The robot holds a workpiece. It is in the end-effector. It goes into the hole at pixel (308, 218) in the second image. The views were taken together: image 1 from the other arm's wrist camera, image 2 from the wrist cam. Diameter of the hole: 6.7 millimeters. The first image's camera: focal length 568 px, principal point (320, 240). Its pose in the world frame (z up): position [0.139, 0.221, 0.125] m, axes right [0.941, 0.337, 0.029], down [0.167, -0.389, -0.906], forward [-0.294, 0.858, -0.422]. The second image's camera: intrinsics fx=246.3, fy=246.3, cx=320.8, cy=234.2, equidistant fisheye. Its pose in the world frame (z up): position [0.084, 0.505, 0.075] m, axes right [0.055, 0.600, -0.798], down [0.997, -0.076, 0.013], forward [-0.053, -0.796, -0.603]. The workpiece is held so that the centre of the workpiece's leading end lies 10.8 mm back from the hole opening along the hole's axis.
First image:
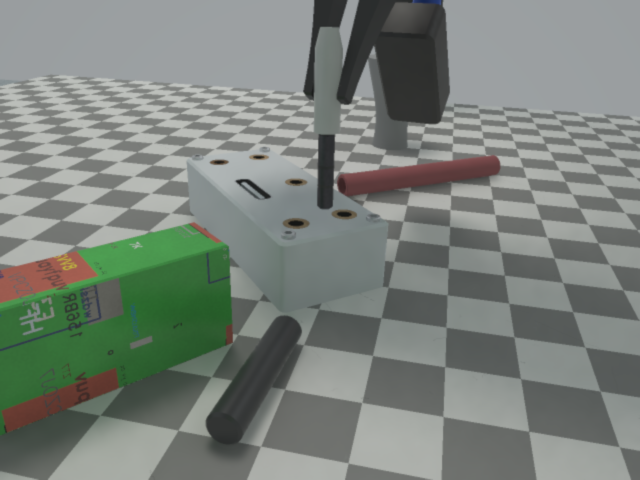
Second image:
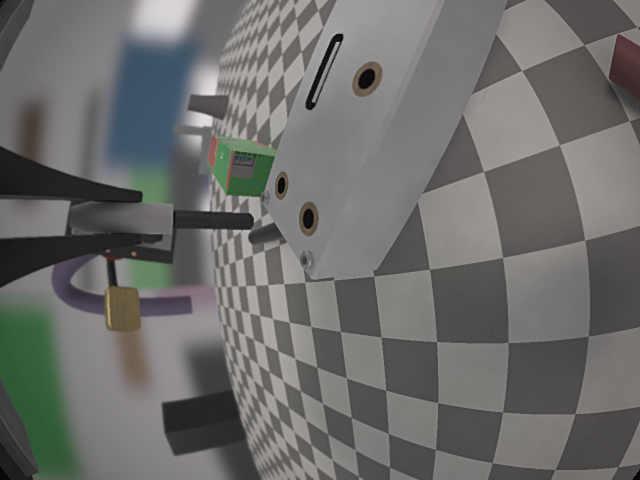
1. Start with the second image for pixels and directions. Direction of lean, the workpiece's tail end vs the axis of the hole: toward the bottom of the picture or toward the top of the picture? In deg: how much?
Up, 1°
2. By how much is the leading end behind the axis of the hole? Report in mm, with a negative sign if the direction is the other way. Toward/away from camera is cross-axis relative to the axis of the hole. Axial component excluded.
22.0
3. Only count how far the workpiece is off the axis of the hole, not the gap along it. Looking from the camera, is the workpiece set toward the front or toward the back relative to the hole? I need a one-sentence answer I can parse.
It is set toward the back.
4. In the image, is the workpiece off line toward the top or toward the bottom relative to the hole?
Toward the bottom
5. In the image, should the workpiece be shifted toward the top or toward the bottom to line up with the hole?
Toward the top
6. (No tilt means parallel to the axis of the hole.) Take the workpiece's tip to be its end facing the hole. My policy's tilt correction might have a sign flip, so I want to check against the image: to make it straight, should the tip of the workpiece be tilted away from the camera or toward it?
The tip should be tilted toward the camera.
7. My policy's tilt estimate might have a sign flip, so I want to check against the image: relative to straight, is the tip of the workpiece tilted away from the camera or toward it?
The tip is tilted away from the camera.
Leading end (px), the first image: (324, 207)
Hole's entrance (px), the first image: (344, 214)
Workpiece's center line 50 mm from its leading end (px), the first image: (328, 76)
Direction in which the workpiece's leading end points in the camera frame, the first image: [-0.02, 0.92, 0.39]
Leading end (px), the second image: (251, 221)
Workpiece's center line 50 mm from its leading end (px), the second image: (115, 217)
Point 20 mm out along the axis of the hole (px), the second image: (249, 217)
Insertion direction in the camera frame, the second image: [0.80, -0.01, 0.60]
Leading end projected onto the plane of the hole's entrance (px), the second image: (277, 222)
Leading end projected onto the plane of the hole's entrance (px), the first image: (324, 232)
